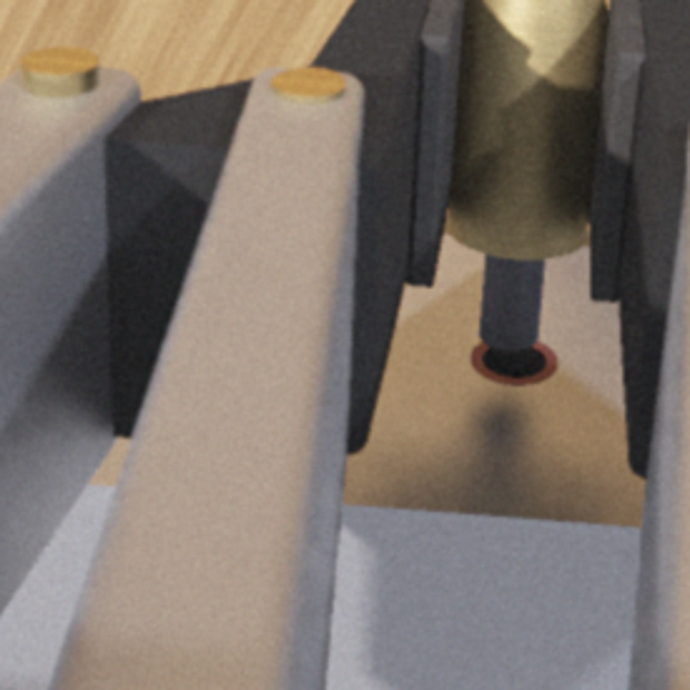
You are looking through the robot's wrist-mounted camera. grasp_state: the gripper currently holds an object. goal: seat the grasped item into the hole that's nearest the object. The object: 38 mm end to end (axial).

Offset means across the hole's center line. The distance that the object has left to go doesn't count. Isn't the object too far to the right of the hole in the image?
No

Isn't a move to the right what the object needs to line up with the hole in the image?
Yes

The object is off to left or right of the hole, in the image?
Left

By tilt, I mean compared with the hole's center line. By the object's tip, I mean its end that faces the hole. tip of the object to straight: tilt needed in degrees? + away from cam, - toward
+6°

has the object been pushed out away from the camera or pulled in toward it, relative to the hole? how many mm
pulled in toward the camera, 2.9 mm
